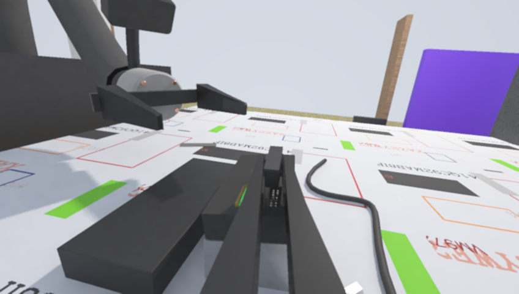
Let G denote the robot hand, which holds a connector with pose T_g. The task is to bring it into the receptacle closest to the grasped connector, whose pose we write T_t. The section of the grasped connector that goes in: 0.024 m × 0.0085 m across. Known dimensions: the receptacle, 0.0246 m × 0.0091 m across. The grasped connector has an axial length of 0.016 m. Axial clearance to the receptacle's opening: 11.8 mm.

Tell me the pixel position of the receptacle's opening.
(274, 195)
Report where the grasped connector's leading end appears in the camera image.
(274, 175)
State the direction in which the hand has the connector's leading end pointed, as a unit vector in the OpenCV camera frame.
[0.00, 0.85, 0.52]
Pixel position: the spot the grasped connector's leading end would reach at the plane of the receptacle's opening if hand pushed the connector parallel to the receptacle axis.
(274, 190)
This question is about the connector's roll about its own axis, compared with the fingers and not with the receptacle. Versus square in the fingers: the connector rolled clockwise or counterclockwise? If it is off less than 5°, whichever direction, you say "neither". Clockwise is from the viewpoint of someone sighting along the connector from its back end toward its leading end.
Clockwise
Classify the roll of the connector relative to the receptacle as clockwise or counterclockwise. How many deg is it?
2° clockwise
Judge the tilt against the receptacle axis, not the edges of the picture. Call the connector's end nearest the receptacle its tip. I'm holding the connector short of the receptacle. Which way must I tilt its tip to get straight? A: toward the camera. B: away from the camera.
A
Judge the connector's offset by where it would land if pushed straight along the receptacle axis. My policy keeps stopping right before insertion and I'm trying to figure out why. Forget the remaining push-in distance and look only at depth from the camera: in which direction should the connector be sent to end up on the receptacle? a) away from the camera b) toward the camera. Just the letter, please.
b
